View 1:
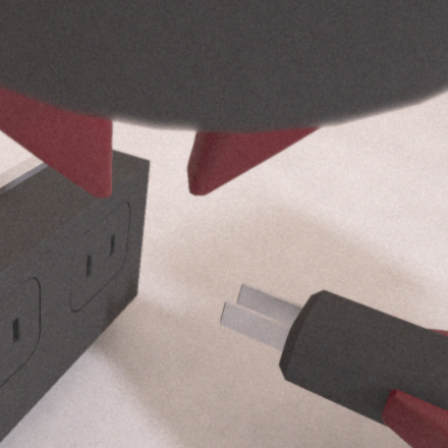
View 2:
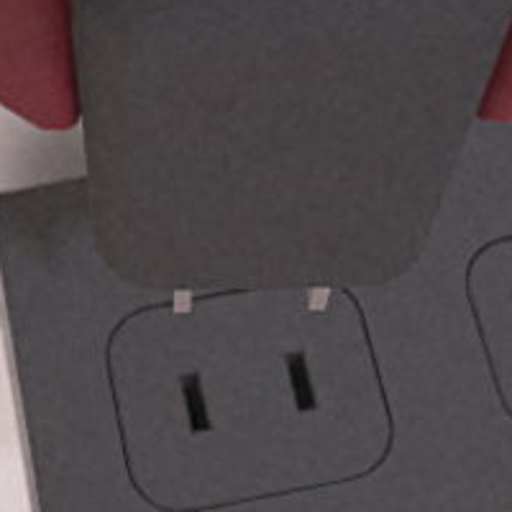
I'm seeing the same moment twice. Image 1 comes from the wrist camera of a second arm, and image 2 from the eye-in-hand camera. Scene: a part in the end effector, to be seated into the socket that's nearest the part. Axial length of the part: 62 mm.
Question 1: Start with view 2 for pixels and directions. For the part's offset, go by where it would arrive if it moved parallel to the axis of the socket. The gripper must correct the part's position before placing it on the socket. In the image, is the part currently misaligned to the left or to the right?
To the left

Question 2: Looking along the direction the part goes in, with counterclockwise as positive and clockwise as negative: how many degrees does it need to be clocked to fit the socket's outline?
10°

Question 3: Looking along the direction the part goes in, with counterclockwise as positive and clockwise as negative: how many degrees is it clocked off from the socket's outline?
-10°
